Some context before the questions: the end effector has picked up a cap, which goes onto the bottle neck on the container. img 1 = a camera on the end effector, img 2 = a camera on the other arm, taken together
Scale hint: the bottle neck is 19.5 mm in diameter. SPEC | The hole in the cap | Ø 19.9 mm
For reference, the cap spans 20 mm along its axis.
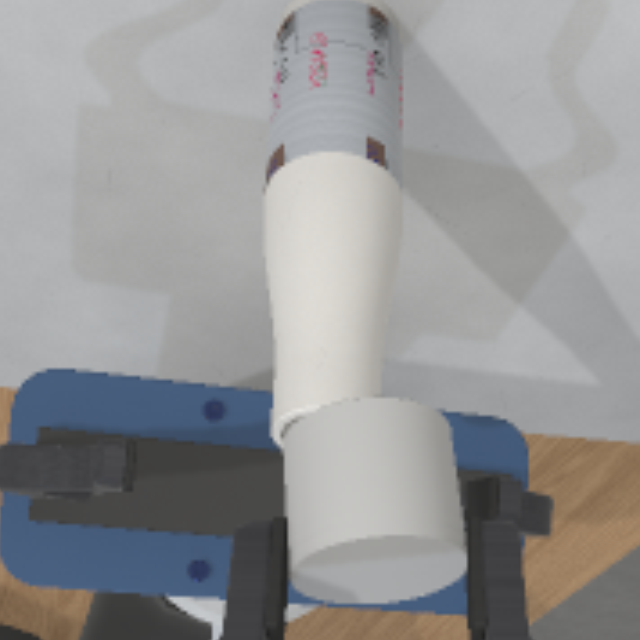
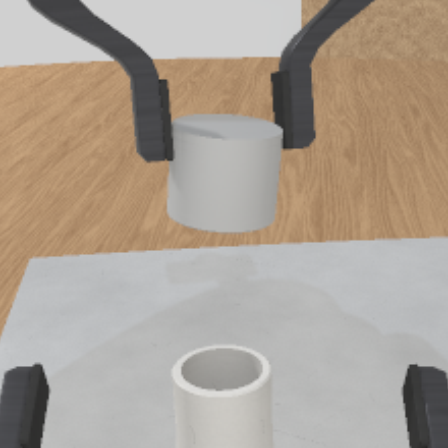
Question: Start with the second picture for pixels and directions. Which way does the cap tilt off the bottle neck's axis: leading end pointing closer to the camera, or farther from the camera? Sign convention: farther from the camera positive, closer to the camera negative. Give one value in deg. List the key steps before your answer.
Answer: If it were straight, the cap would be seen about 70° from end-on
It's seen about 71° from end-on
Its rear end leans 71 - 70 = 1° farther from the camera, so its leading end points closer to the camera
Answer: -1
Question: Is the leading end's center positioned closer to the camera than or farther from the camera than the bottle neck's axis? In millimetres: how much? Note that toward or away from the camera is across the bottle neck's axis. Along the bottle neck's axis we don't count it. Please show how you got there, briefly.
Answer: The second picture: leading end at (220, 214), bottle neck at (221, 368)
The first picture: leading end at (367, 439), bottle neck at (326, 436)
Let g be the gap along the axis, d the offset away from the second picture's camera, and s the offset to the right in the second picture
s ≈ 0.9 mm
In the second picture it looks 33.9 mm out along the axis: 0.86 g + 0.51 d = 33.9
In the first picture it looks 0.3 mm out along the axis: 0.87 g - 0.48 d + 0.07 s = 0.3
Solving: g = 19.1 mm, d = 34.2 mm
Answer: 34.2 mm farther
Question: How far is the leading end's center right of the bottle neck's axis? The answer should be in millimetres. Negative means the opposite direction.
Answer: 0.9
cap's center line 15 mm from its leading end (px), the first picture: (376, 537)
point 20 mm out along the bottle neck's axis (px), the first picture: (322, 540)
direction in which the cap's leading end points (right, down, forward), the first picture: [-0.10, -0.89, 0.45]
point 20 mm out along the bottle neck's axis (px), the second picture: (218, 274)
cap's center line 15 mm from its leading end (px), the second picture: (225, 148)
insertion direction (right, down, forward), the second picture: [0.02, 0.88, 0.47]
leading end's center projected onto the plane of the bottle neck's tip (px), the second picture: (223, 292)
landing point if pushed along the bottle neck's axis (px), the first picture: (368, 327)
